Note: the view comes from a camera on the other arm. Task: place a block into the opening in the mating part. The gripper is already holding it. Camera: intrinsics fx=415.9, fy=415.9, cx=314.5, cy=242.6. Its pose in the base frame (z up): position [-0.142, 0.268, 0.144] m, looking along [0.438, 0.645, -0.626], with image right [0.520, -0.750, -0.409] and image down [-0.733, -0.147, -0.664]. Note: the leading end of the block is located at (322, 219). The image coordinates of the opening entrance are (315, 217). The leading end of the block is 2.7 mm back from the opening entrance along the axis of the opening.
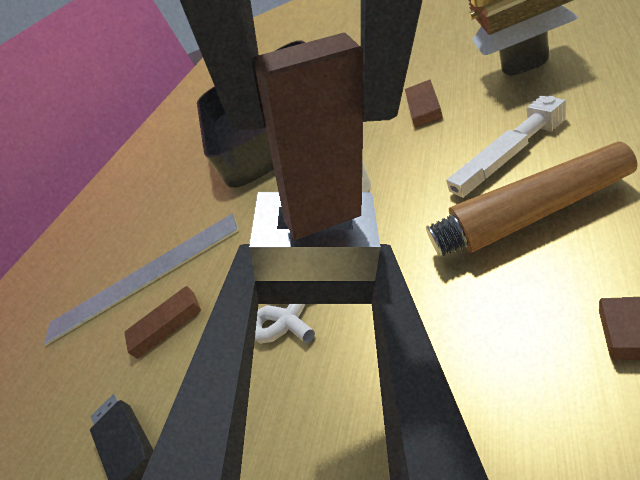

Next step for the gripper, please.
Swing the block's rear end 4.2 deg to the right and 5.5 deg further from the camera, pivoting on its tip. Twist it 22.4 deg clockwise, as seen from its rear end. Shift the block 2.0 mm to the left and 3.7 mm further from the camera. Then push it straight in.

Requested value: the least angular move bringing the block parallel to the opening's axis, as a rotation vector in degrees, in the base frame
[1, 6, 2]

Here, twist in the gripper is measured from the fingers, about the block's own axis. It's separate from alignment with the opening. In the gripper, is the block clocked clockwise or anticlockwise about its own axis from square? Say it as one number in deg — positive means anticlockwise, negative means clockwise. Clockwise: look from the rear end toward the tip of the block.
22.4

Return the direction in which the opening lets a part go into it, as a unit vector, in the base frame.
[-0.21, 0.35, -0.91]

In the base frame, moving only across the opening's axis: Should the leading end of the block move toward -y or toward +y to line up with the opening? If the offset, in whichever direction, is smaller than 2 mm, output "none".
+y

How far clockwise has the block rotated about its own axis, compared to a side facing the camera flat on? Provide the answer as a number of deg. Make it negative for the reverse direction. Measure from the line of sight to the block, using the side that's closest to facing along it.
-19.5

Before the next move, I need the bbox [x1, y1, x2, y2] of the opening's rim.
[276, 207, 353, 229]

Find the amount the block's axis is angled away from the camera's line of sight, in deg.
42.6

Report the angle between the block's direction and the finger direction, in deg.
5.0

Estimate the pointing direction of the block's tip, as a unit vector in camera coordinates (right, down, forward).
[0.07, 0.63, 0.77]

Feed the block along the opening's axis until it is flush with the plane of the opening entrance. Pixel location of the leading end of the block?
(322, 227)
